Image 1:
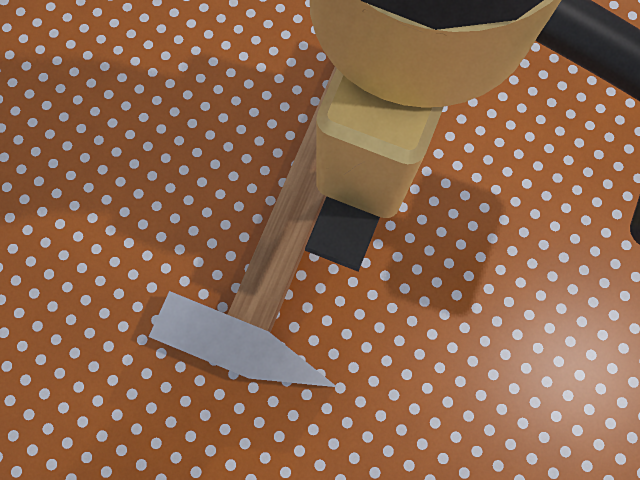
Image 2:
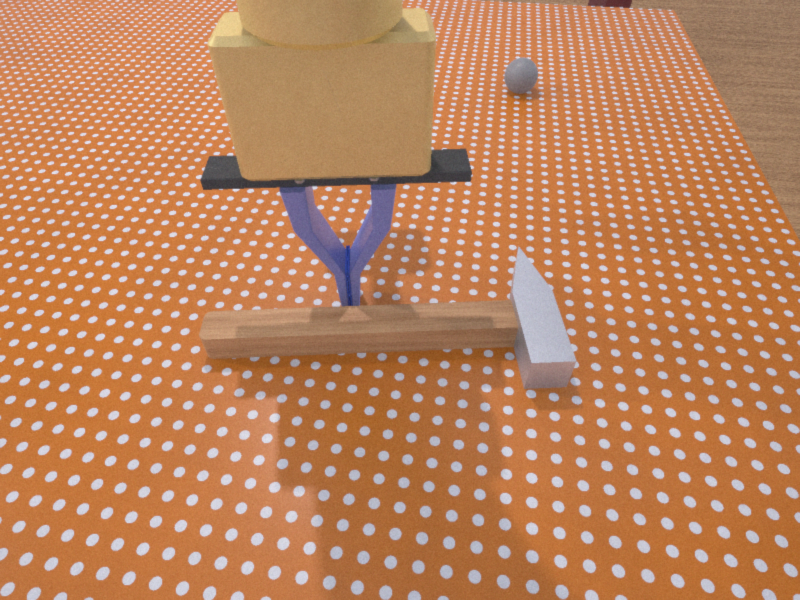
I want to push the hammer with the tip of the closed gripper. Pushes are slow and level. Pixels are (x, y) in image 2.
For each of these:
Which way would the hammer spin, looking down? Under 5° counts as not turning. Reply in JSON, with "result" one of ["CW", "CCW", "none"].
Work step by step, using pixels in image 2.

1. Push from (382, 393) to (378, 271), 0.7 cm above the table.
Center of mass: (514, 324)
Looking along the push, its line passes 7.4 cm left of the center of mass.
Pushing on the left turns it clockwise.
Answer: {"result": "CW"}
